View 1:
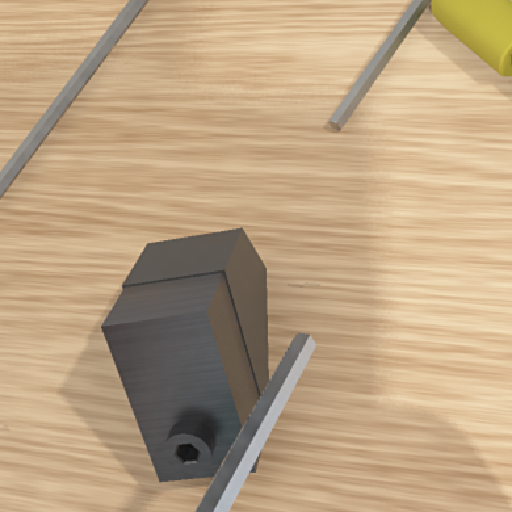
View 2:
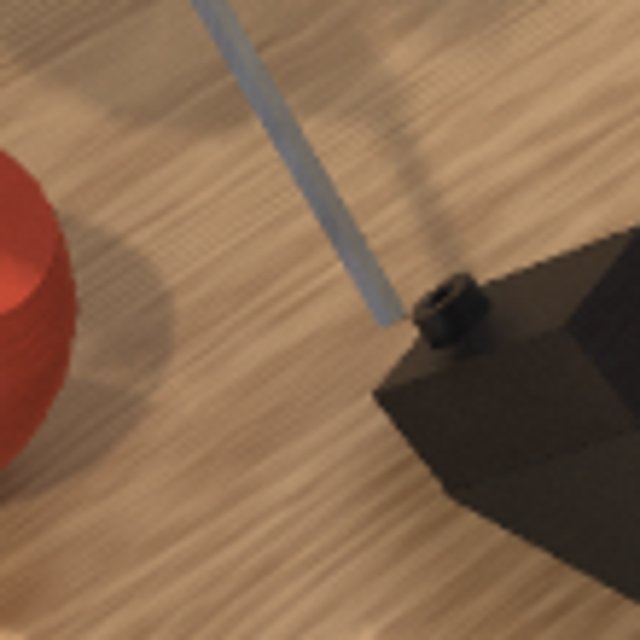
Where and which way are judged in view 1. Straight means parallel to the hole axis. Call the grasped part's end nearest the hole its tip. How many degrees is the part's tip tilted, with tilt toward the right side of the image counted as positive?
9°
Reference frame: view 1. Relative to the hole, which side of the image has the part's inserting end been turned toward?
Right
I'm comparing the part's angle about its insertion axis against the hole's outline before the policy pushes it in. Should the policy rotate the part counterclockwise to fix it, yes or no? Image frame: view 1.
Yes.
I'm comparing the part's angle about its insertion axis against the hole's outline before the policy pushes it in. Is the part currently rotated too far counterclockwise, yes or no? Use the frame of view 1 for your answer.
No.
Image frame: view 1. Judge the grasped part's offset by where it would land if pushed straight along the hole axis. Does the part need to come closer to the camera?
No.
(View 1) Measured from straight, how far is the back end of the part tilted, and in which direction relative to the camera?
5°, away from the camera
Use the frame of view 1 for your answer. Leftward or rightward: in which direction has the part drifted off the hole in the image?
Rightward
